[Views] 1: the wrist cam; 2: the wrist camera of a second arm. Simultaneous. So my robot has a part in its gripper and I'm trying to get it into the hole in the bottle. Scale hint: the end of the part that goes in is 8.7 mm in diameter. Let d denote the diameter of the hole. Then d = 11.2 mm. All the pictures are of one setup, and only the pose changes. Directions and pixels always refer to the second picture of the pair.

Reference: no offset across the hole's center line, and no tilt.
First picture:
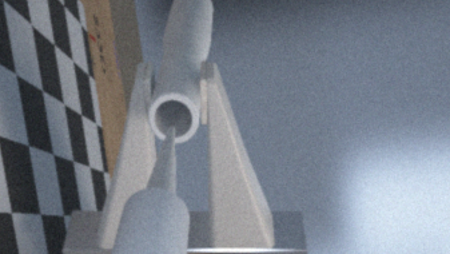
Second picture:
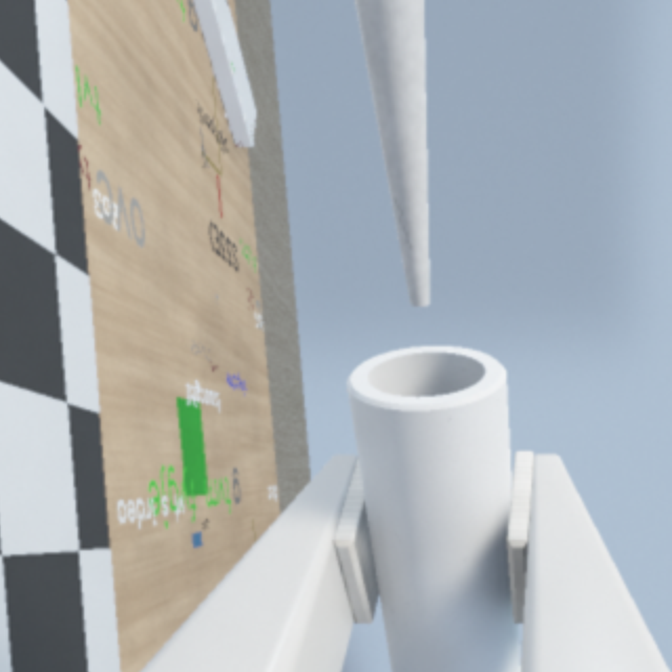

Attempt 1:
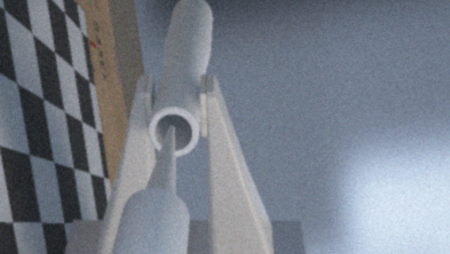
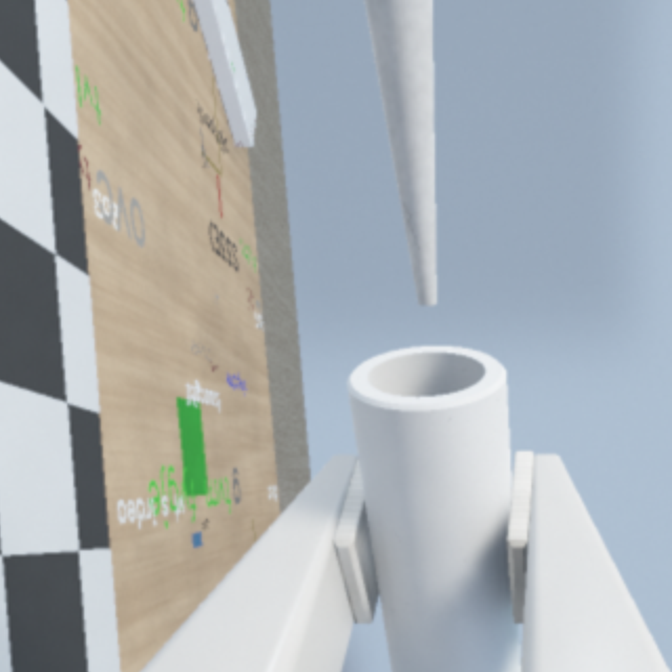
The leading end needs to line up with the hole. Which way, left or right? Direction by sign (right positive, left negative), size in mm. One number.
-0.7

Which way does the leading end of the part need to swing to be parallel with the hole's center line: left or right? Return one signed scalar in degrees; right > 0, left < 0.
0

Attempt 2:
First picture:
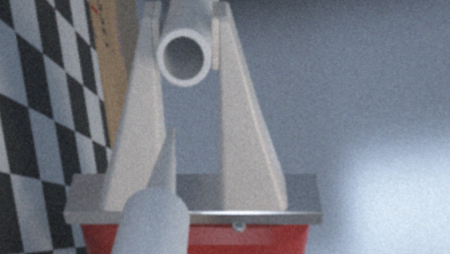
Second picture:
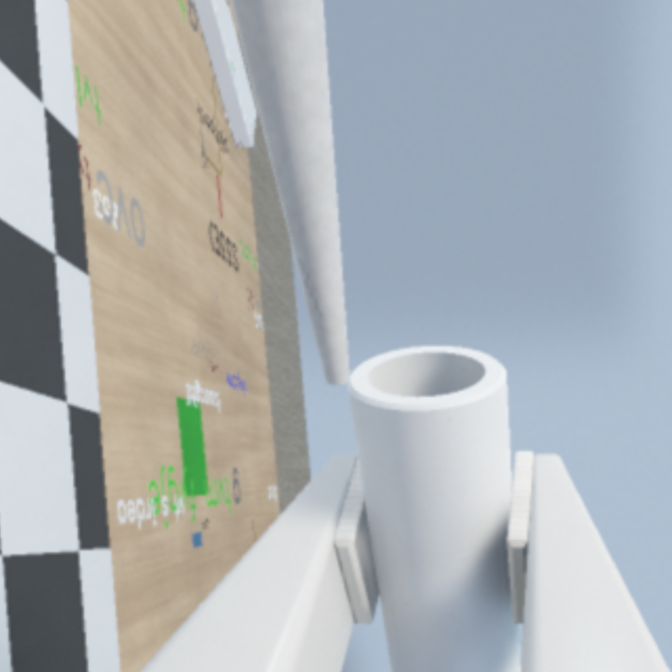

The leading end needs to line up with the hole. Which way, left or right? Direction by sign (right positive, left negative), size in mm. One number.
7.3

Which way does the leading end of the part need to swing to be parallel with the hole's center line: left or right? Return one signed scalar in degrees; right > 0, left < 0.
0

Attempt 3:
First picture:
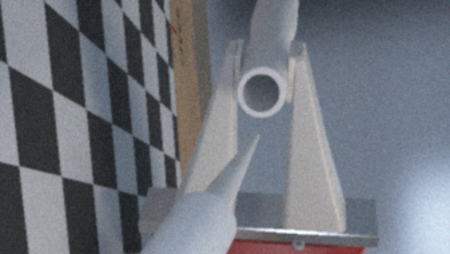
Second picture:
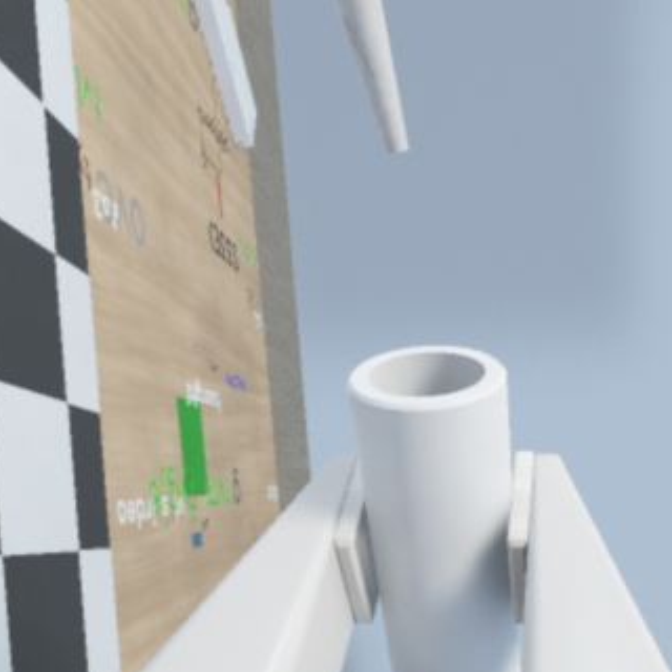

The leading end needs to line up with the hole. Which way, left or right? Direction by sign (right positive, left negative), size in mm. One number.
0.6

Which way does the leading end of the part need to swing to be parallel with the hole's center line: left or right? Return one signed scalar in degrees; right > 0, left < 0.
-9

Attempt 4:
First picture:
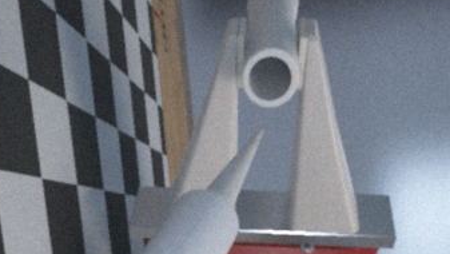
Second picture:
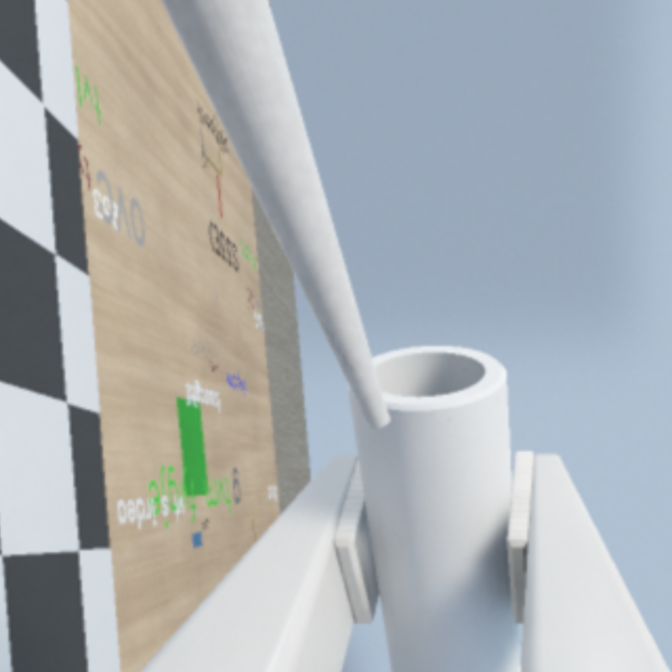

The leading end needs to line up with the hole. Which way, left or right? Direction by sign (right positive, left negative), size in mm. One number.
4.6

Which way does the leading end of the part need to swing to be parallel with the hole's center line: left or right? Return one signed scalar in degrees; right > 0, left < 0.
-12
